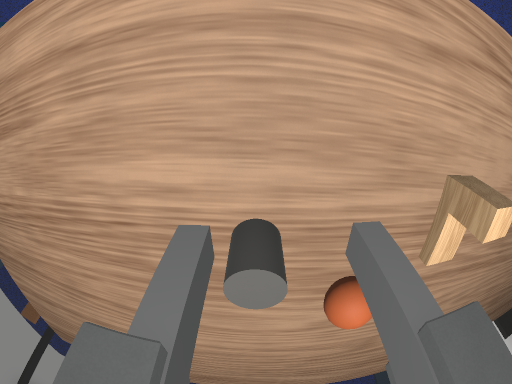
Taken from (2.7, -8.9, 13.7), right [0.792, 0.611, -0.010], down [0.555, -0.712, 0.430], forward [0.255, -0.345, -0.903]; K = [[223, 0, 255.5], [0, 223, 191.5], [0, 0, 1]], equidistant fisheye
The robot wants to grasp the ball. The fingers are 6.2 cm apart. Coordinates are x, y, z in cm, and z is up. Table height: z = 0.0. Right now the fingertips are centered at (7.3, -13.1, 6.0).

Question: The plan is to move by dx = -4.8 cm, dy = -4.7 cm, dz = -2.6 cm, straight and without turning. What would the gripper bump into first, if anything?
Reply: Nothing

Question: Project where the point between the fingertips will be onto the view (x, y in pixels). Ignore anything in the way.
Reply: (163, 221)

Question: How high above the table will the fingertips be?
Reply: 3.4 cm
